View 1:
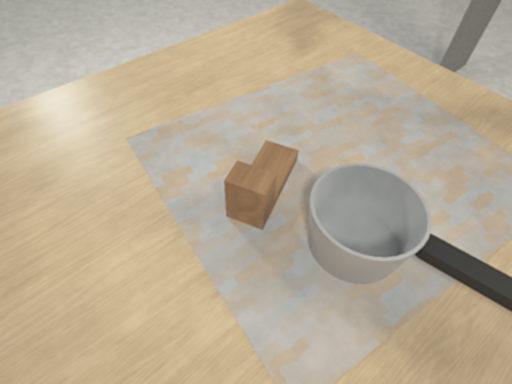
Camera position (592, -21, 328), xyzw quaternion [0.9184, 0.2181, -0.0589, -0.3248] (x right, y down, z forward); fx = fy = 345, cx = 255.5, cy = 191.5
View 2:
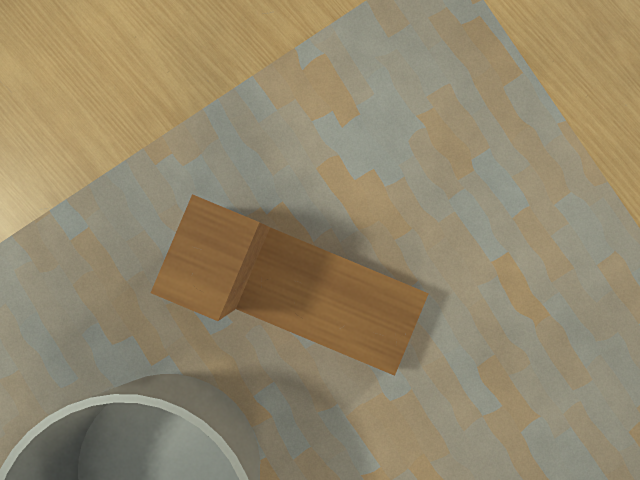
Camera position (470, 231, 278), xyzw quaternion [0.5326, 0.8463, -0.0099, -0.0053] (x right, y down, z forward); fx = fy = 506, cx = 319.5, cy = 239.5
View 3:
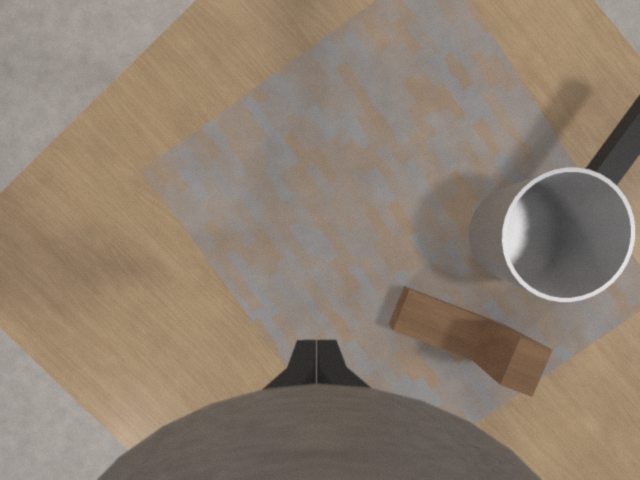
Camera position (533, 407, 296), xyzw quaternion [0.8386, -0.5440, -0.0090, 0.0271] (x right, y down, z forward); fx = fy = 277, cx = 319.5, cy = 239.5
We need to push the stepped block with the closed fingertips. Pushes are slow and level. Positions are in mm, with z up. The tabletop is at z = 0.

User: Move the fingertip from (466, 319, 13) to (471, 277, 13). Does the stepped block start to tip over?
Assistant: No.
